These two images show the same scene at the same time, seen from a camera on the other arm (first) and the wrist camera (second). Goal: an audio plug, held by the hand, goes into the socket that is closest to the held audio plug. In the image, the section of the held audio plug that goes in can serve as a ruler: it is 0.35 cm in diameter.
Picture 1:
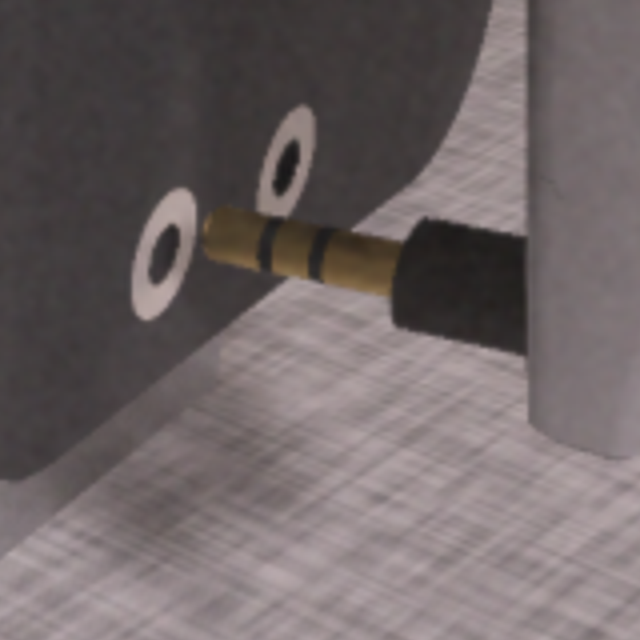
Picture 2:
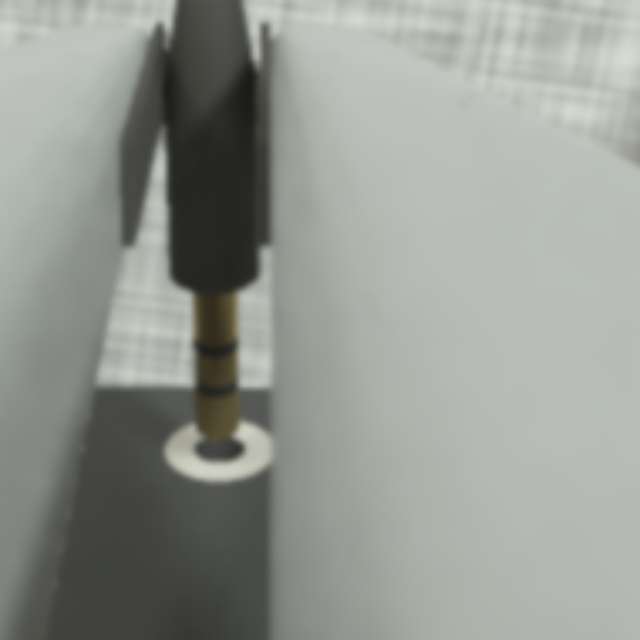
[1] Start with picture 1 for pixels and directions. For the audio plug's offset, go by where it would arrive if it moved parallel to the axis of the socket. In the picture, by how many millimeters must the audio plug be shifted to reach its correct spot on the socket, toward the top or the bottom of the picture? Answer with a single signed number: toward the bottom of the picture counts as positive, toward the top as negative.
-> +2 mm
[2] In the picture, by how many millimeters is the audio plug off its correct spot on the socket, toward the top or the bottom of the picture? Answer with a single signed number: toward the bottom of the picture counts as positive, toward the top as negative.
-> -2 mm
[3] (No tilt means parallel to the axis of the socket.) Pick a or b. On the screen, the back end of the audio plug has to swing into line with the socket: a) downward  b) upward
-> a
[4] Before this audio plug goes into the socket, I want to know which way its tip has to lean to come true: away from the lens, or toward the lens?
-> Toward the lens
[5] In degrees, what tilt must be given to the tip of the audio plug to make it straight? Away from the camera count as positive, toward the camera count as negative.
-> -1.8°
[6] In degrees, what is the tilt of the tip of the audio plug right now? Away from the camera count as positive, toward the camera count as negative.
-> +1.8°
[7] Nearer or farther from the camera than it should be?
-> nearer
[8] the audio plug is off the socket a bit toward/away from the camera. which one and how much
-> toward, 1 mm
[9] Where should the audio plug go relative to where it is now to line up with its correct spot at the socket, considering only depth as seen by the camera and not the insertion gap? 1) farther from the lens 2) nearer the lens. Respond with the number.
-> 1
